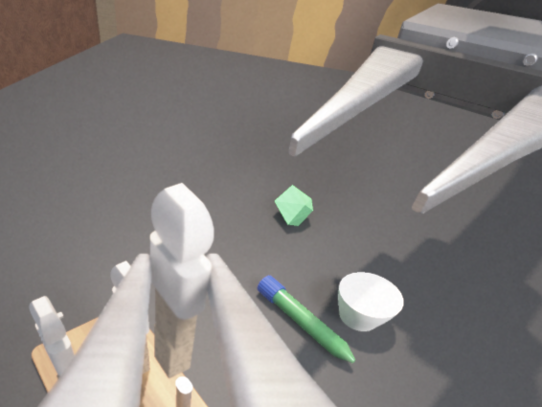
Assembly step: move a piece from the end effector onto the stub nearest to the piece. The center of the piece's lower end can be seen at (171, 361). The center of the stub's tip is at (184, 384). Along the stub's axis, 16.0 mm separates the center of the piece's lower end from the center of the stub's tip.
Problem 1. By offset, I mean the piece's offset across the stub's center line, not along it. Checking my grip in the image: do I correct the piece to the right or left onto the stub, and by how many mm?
Right, 5 mm

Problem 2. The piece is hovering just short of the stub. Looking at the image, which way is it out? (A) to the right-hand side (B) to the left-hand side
B

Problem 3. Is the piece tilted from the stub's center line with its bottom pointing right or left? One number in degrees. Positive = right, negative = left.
-2

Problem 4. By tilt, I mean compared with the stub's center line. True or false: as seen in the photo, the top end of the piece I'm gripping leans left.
False

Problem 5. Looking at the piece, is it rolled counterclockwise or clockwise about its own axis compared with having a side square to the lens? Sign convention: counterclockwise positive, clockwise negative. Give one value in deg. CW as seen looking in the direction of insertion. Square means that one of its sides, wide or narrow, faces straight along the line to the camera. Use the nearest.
35
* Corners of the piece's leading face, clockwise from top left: (153, 355), (174, 345), (190, 368), (168, 379)
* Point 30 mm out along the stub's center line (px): (185, 346)

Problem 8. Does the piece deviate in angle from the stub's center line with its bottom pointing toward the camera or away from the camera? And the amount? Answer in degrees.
Away, 1 deg

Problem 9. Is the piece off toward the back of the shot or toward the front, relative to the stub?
Toward the back

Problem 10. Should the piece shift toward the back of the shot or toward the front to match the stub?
Toward the front
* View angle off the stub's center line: 28 deg
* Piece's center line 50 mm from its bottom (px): (177, 280)
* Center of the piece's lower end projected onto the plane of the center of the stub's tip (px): (171, 381)
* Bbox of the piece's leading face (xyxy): [153, 345, 190, 379]

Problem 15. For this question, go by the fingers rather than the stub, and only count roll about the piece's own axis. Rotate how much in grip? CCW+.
-31°
